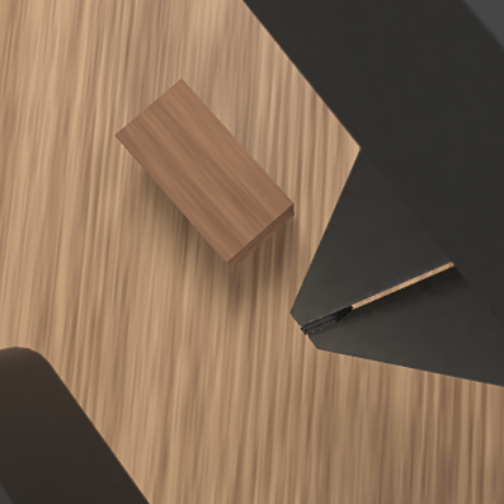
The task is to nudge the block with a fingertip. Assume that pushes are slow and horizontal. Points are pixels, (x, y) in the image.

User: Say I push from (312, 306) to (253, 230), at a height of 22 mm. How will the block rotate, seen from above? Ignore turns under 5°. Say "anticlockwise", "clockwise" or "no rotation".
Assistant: no rotation
